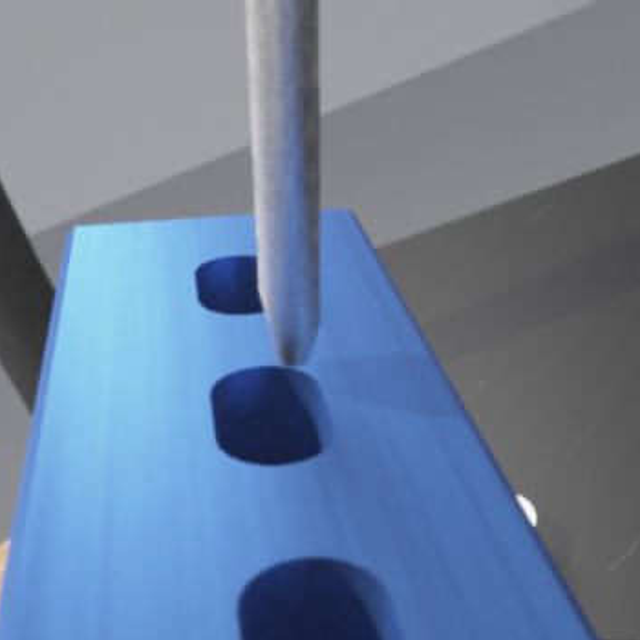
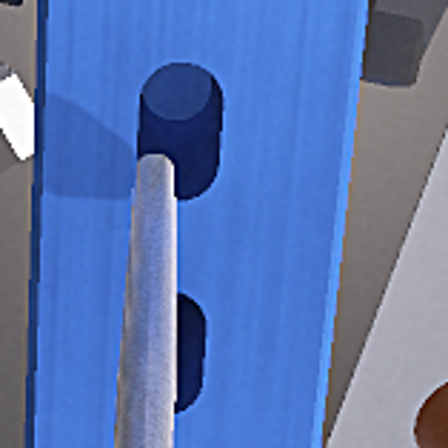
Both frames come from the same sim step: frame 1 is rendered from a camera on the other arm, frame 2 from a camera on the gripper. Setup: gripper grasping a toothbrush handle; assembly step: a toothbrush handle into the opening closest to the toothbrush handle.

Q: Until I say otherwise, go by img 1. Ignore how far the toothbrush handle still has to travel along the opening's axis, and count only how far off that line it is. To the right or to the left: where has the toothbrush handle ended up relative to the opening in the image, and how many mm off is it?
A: To the right, 2 mm
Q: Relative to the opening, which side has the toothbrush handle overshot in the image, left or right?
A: Right
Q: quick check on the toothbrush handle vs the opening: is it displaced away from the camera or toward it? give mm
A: away from the camera, 6 mm
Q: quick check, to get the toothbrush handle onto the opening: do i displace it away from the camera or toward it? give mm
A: toward the camera, 6 mm
